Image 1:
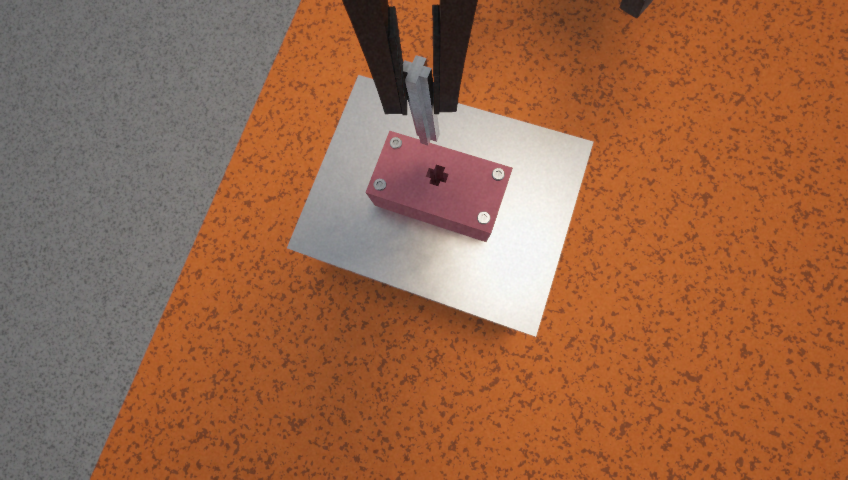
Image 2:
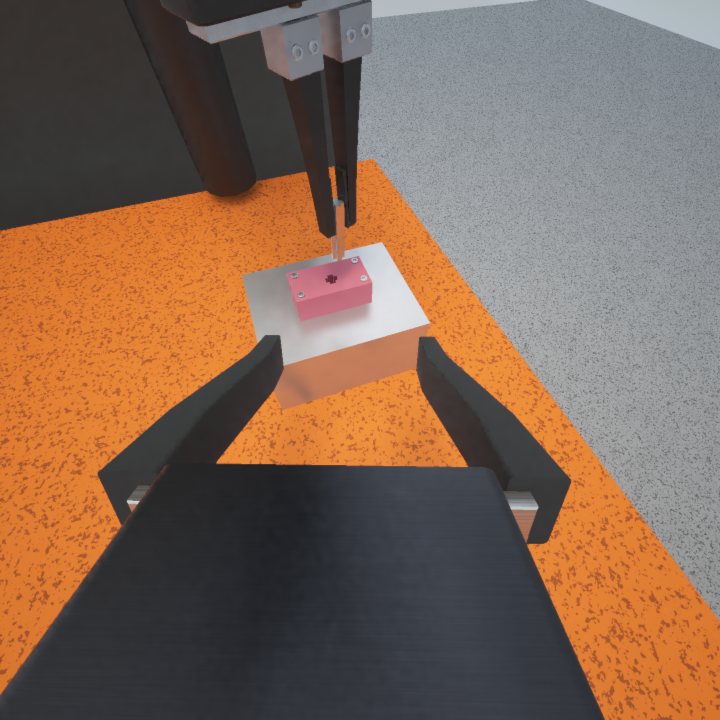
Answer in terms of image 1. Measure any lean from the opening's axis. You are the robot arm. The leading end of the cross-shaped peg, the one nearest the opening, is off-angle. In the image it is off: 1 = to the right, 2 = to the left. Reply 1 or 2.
1
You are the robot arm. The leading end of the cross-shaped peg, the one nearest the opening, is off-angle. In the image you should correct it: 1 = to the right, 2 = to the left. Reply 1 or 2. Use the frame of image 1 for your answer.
2
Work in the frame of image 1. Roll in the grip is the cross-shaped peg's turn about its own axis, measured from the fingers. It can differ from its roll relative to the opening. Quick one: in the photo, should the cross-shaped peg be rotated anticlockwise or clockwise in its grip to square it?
It should be rotated anticlockwise in its grip.
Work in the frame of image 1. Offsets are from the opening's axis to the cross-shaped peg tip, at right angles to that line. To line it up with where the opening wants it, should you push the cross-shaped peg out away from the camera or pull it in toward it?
Pull in
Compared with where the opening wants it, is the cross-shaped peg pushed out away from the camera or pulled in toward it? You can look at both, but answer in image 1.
Pushed out
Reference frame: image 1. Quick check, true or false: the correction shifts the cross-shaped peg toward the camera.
True
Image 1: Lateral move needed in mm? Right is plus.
2 mm
